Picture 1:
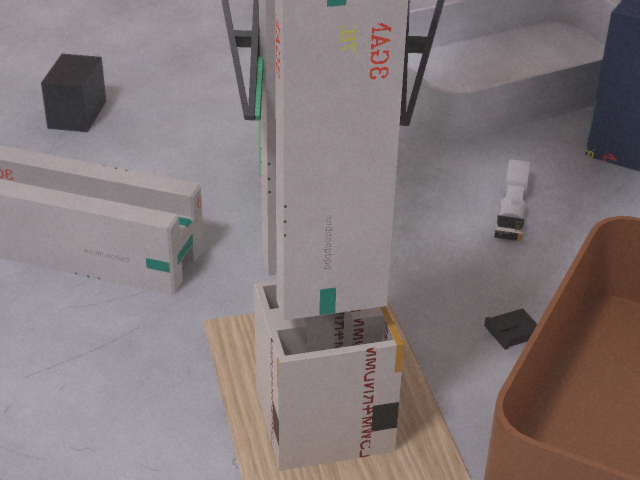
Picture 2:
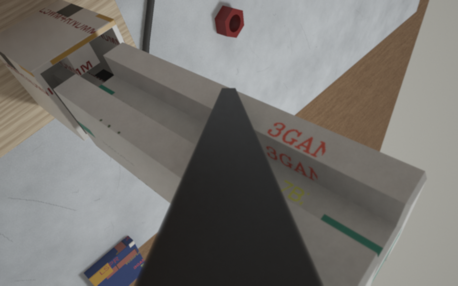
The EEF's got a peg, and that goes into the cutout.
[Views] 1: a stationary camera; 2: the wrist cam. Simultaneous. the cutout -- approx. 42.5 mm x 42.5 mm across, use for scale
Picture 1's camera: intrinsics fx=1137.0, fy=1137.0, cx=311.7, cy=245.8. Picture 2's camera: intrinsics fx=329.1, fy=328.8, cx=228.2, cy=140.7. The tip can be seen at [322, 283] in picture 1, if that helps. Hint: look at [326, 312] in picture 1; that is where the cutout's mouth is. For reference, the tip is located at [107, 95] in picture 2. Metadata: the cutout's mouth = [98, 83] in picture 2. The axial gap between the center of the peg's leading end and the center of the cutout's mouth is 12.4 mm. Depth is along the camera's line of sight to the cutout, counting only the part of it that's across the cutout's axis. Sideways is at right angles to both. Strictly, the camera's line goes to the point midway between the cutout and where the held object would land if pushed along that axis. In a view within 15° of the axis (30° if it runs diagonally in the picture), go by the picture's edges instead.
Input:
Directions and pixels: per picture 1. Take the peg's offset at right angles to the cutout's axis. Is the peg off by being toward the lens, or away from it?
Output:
Away from the lens, 2.7 mm.

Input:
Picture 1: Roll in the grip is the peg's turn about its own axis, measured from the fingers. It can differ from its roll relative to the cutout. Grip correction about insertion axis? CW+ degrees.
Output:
+16°

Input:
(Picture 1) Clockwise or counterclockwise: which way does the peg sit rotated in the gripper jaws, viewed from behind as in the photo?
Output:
Counterclockwise

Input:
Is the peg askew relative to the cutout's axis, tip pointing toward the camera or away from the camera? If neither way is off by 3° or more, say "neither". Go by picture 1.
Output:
neither
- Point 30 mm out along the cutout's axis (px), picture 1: [328, 250]
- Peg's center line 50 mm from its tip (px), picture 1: [325, 174]
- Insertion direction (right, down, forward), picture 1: [-0.01, 0.80, 0.60]
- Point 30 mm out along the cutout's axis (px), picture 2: [131, 101]
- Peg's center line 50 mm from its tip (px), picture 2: [170, 133]
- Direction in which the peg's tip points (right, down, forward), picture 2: [-0.74, -0.40, 0.53]
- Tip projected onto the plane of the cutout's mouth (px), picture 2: [94, 87]
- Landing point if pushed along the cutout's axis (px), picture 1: [322, 307]

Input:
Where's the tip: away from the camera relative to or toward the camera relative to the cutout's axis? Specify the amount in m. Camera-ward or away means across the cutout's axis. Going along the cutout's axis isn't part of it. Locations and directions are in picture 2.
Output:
Toward, 0.0004 m
